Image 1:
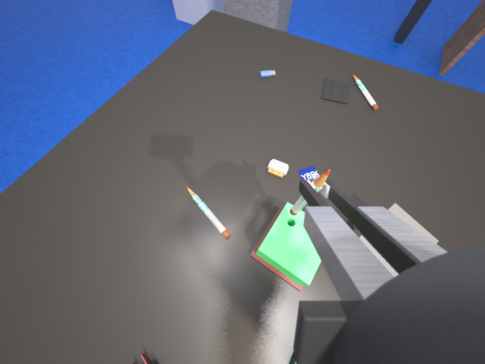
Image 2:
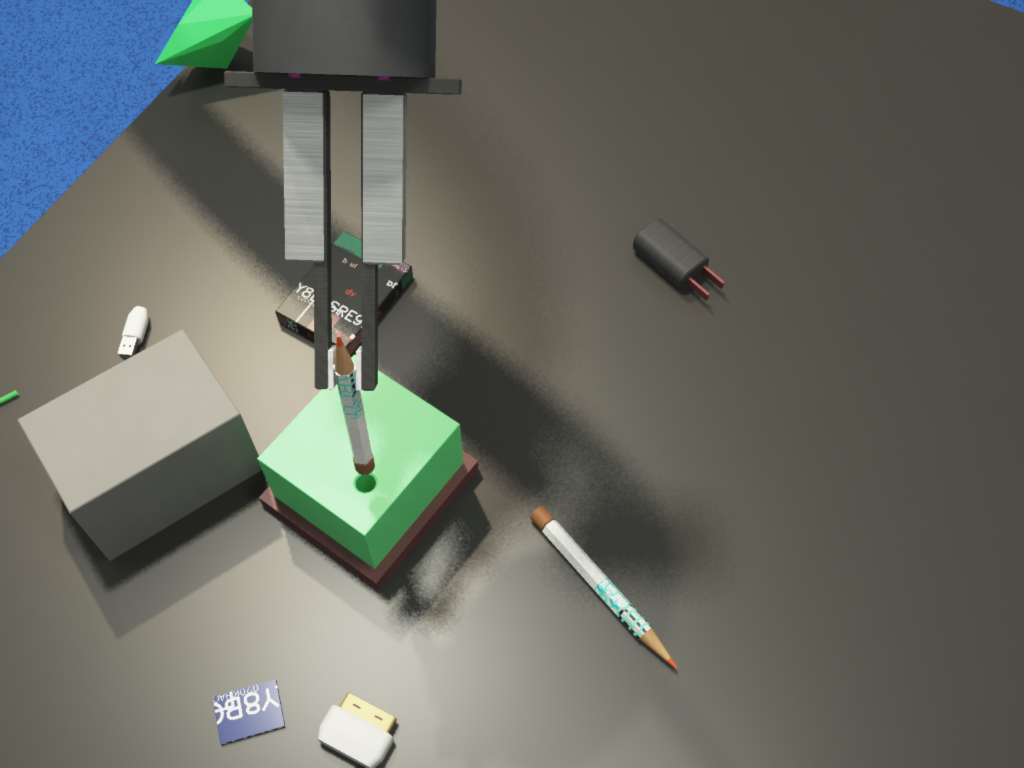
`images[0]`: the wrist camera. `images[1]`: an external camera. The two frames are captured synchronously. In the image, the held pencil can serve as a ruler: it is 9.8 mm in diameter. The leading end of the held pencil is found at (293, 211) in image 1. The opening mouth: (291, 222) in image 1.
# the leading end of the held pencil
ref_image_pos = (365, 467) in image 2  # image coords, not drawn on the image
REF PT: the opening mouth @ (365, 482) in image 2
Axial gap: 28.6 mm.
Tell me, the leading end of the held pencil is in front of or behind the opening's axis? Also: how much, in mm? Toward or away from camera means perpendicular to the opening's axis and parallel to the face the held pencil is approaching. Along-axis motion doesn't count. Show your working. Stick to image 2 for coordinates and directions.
Image 2: leading end at (365, 467), opening at (365, 482)
Image 1: leading end at (293, 211), opening at (291, 222)
Let g be the gap along the axis, d the offset away from image 2's camera, and s the offset to the right in image 2
s ≈ 1.7 mm
In image 2 it looks 7.2 mm out along the axis: 0.44 g + 0.9 d = 7.2
In image 1 it looks 11.0 mm out along the axis: 0.35 g - 0.42 d - 0.84 s = 11.0
Solving: g = 28.4 mm, d = -5.9 mm
Answer: in front, 5.9 mm

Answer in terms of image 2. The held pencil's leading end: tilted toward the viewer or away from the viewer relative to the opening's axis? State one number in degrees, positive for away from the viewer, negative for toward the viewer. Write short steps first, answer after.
If it were straight, the held pencil would be seen about 27° from end-on
It's seen about 29° from end-on
Its top leans 29 - 27 = 2° away from the viewer, so its leading end points toward the viewer
Answer: -2

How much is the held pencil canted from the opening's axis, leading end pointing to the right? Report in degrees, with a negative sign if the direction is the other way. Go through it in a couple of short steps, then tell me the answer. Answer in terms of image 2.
Leading end at (365, 467)
50 mm back along its center line: (354, 413)
If it were straight, that would be at (351, 417)
The difference has a component of 3.2 px to the right
At about 2.3 px/mm, that's 3.2 / 2.3 = 1.4 mm
Its top leans asin(1.4 / 50) = 2° that way, so its leading end points to the left
Answer: -2
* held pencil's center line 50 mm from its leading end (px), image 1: (305, 198)
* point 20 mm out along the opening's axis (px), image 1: (295, 218)
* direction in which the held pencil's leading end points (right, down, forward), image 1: [0.00, 0.40, 0.92]
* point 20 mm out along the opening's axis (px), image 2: (360, 465)
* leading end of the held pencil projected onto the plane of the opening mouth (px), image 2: (371, 492)
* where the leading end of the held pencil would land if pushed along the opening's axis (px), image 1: (288, 218)
